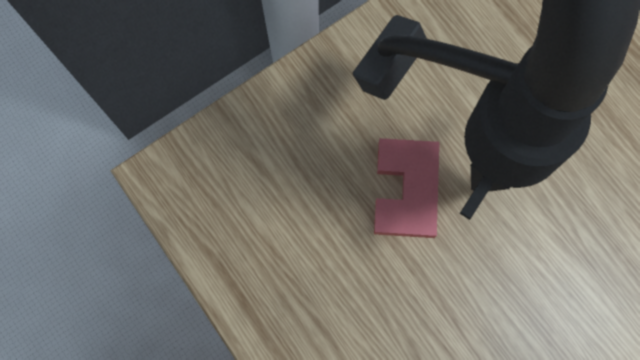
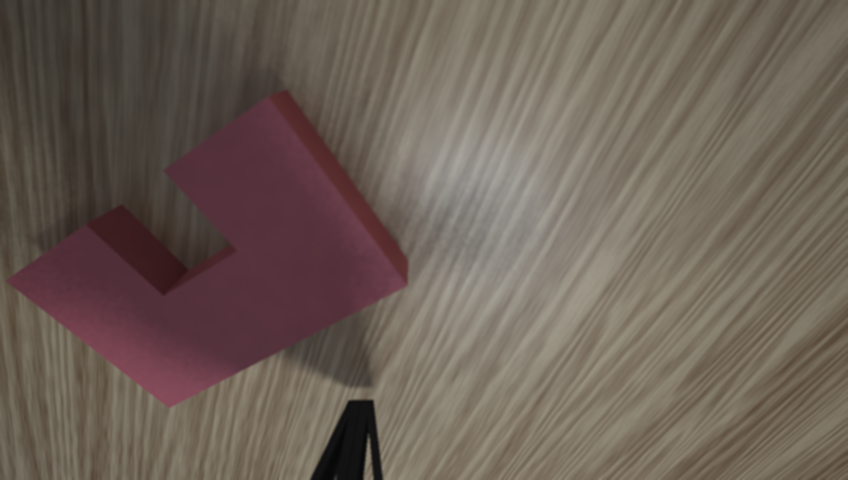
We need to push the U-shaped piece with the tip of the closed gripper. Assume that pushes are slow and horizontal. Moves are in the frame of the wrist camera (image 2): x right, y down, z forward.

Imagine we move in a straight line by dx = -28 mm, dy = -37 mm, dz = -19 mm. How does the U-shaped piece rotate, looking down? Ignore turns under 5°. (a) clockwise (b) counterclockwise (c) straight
c
